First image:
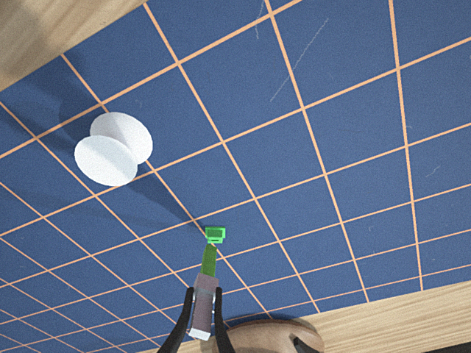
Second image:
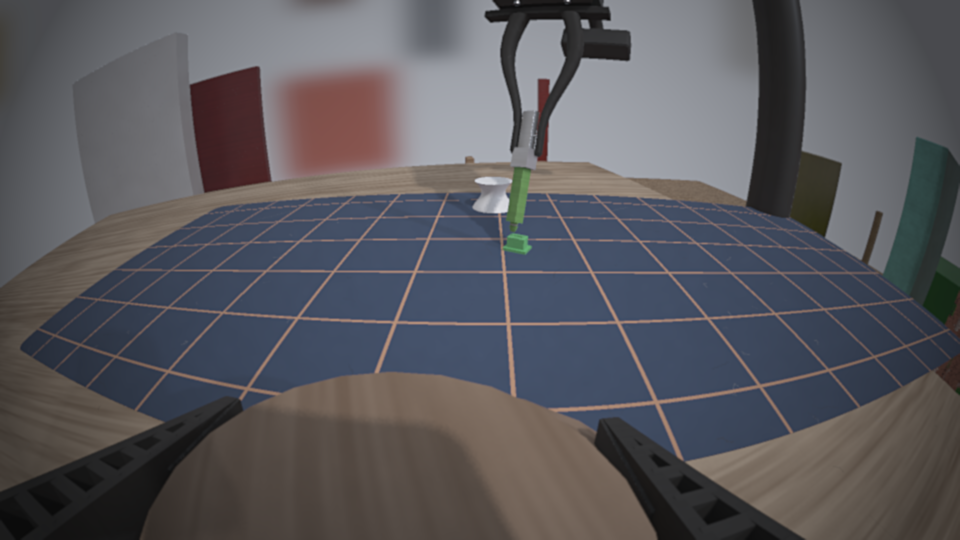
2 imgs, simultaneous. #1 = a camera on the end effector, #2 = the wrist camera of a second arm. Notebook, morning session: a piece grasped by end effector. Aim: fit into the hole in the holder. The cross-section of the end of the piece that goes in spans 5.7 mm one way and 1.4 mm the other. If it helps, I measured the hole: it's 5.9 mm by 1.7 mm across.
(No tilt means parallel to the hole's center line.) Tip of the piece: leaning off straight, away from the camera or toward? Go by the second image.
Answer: Toward
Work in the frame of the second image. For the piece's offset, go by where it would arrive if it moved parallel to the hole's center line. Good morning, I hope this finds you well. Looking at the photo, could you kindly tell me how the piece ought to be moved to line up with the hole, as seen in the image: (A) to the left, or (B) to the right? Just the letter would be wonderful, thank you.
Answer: B
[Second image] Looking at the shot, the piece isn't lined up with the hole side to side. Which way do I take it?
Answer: Right
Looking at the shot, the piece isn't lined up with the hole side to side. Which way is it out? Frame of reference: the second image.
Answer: Left
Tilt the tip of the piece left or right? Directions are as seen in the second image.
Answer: Right
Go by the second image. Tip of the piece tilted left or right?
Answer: Left
